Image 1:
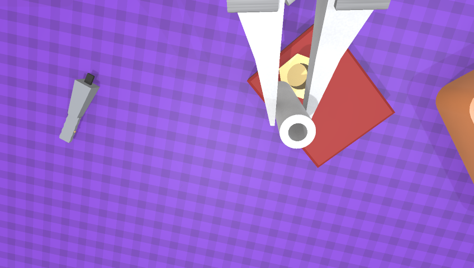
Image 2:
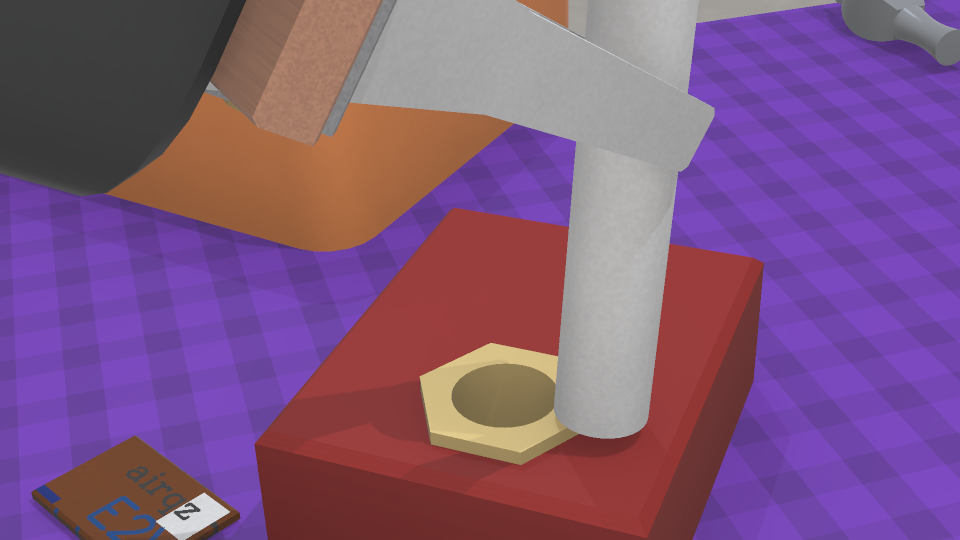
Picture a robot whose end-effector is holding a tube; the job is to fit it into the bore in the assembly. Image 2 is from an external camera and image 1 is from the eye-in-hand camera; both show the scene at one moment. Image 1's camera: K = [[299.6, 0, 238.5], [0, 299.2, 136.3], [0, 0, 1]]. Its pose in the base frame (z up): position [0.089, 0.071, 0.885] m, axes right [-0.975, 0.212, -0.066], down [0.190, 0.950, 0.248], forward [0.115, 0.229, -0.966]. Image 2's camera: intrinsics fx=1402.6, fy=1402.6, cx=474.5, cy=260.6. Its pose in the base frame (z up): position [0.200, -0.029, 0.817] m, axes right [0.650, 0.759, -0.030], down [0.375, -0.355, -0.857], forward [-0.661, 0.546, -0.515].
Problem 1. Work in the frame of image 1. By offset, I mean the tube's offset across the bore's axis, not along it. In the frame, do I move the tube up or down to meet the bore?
up
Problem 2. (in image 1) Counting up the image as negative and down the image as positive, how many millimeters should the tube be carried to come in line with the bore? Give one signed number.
-10 mm
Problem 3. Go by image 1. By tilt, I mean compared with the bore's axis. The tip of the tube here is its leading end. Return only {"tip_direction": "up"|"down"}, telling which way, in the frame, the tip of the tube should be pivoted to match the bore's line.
{"tip_direction": "down"}
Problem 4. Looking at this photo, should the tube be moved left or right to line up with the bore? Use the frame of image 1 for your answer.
It should be moved right.
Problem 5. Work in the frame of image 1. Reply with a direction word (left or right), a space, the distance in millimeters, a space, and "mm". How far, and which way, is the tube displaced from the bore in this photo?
left 12 mm
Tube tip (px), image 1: [280, 92]
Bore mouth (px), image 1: [300, 76]
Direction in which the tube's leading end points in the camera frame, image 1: [0.05, -0.34, 0.94]
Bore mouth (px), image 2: [504, 394]
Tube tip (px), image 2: [600, 411]
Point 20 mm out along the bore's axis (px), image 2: [502, 286]
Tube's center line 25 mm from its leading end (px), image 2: [615, 267]
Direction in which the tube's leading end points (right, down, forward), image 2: [-0.04, 0.89, 0.46]
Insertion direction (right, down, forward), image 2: [0.03, 0.86, 0.51]
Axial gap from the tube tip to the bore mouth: 1 mm
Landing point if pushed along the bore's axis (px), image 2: [600, 415]
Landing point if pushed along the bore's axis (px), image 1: [280, 91]
